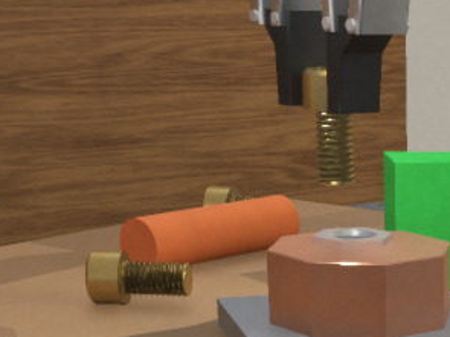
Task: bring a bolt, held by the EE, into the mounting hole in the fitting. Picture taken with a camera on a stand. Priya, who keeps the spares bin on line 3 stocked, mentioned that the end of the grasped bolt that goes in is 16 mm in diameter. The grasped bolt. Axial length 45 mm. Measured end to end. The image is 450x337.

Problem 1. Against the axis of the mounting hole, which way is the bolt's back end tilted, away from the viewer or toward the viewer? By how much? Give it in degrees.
0°

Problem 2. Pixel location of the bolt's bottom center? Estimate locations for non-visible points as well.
(336, 182)

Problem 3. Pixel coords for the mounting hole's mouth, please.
(353, 234)

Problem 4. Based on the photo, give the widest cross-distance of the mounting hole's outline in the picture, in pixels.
39

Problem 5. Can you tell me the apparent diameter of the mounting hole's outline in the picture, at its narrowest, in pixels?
7

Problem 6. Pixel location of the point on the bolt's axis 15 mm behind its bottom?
(334, 145)

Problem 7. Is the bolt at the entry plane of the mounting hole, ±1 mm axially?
no

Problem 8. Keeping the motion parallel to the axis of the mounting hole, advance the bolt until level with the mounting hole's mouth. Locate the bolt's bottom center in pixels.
(337, 236)

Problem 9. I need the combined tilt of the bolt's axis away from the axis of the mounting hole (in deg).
0
